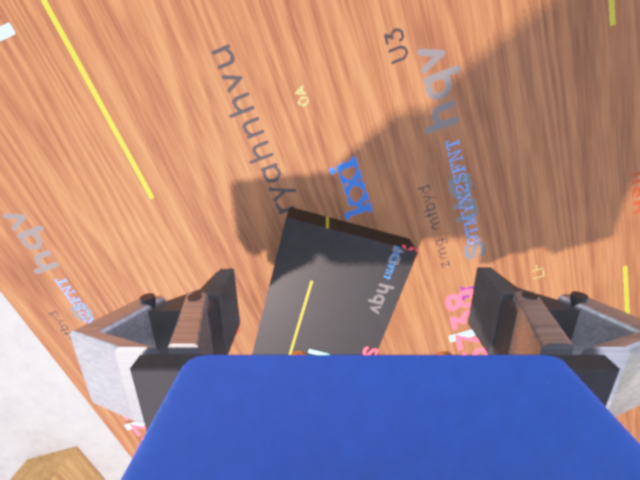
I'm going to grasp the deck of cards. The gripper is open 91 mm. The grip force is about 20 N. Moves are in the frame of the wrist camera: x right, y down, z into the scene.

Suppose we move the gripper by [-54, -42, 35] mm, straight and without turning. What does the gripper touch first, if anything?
The deck of cards

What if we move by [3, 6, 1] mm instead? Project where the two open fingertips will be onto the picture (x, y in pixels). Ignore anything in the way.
[245, 312] and [476, 312]

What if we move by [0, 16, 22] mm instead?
[249, 324] and [450, 324]

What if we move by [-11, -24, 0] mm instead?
[210, 236] and [444, 234]

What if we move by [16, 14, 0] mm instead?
[278, 331] and [512, 331]
